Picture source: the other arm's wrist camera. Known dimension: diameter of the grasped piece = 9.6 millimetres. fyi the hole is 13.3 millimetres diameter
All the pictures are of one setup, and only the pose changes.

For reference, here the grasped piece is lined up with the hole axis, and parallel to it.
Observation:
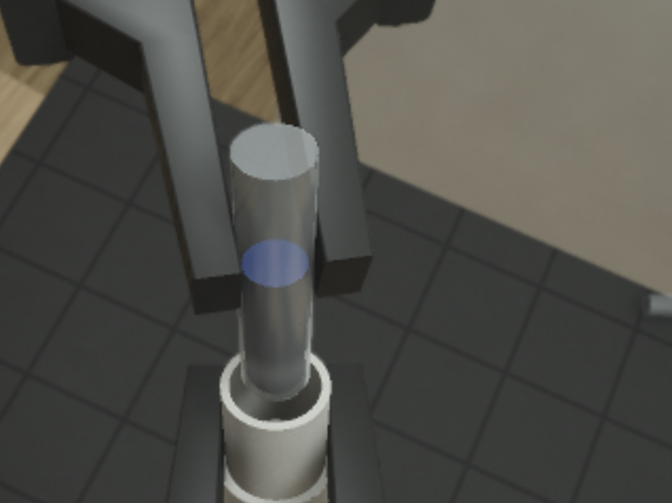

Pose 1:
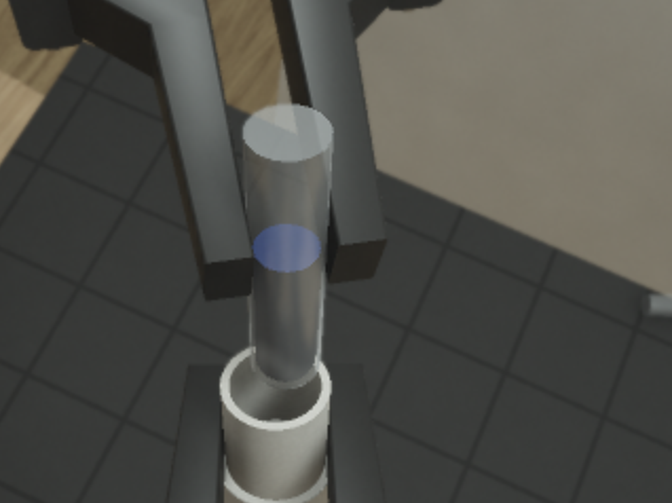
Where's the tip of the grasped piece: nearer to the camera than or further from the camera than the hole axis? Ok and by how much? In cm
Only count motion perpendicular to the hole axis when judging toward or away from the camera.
0.02 cm further
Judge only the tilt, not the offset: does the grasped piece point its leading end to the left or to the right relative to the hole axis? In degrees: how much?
0°
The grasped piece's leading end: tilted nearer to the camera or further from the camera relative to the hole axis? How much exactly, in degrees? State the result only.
0°

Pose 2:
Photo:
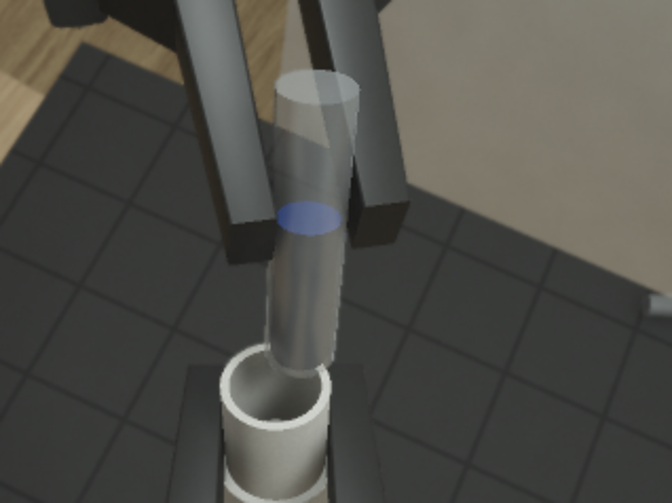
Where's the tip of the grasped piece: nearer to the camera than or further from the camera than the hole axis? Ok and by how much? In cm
0.15 cm further
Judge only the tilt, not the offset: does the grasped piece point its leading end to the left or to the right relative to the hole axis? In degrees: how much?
2° left
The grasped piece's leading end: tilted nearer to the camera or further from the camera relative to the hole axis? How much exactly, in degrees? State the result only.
12° nearer

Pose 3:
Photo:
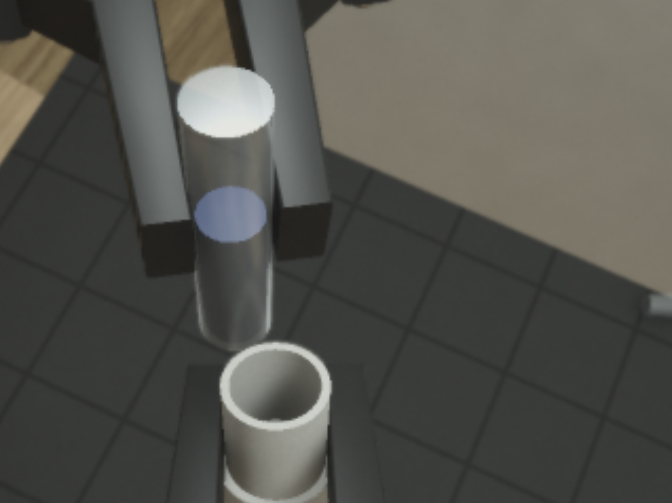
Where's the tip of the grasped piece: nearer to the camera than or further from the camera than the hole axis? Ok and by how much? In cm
0.18 cm further
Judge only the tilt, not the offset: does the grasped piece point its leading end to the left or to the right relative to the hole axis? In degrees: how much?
1° left
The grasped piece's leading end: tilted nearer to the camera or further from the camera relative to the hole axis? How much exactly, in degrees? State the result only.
8° further

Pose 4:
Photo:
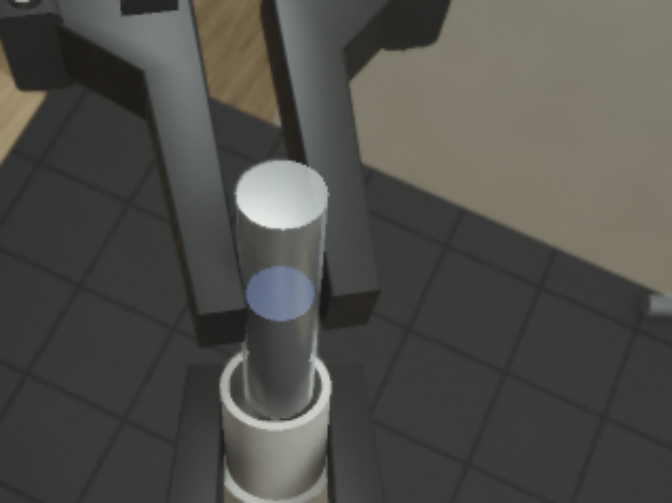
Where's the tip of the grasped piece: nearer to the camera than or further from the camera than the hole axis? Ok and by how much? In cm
0.25 cm nearer
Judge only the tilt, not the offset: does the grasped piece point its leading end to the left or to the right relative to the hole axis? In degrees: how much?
1° left
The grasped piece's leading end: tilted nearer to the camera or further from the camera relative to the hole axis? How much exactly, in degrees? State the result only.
6° further

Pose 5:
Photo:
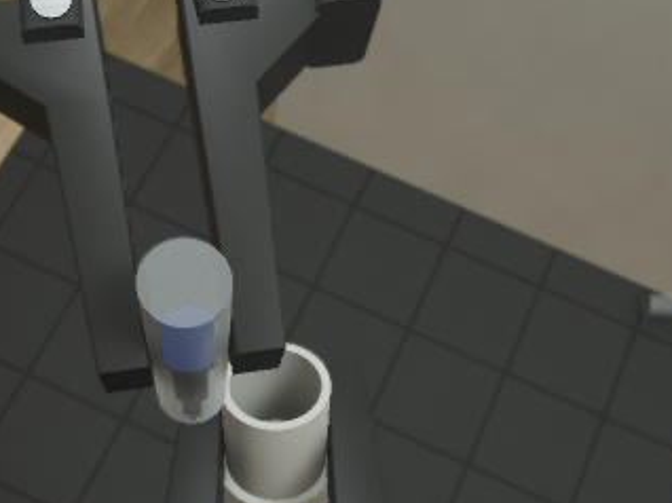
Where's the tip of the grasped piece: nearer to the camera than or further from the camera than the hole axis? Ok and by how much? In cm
0.19 cm nearer
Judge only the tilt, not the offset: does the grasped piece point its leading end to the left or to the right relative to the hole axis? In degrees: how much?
2° left
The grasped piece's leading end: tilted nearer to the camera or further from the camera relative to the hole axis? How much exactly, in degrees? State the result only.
22° further

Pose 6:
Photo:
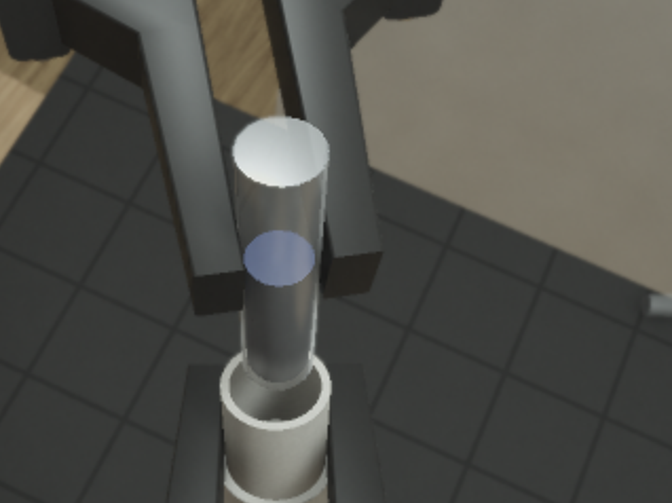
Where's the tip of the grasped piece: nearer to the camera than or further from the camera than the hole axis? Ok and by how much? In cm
0.15 cm nearer
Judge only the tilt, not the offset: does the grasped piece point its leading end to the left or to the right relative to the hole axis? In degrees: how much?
1° left
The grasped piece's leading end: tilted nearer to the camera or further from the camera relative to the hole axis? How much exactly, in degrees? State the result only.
6° further

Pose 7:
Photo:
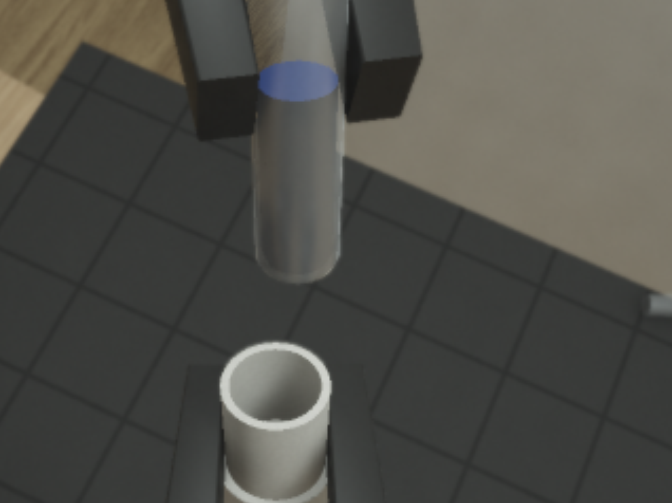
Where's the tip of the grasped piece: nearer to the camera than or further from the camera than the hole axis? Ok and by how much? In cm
0.37 cm nearer
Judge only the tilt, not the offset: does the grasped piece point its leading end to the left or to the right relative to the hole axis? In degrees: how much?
1° right
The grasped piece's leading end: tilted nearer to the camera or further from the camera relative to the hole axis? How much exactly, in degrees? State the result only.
7° nearer
